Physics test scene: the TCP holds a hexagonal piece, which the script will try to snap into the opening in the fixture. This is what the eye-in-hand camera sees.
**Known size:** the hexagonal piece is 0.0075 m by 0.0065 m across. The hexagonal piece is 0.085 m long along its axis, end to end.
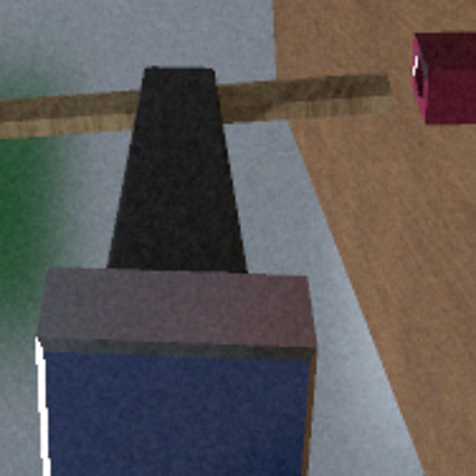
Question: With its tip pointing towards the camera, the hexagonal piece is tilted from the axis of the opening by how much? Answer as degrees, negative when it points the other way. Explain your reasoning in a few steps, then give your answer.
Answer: If it were straight, the hexagonal piece would be seen about 80° from end-on
It's seen about 81° from end-on
Its tail end leans 81 - 80 = 1° further from the camera, so its tip points nearer to the camera
So: 1
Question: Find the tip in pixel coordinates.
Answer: (388, 92)
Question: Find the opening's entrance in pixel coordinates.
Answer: (419, 78)
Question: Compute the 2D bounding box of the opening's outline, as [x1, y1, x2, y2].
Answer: [414, 58, 424, 98]
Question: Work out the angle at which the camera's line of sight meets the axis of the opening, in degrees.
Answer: 78°
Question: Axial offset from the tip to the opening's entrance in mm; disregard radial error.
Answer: 6.4 mm
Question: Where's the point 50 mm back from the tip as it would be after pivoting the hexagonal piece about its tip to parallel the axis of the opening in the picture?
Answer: (116, 97)
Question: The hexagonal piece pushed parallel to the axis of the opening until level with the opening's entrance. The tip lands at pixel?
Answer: (424, 91)
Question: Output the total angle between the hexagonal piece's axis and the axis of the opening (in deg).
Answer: 3°
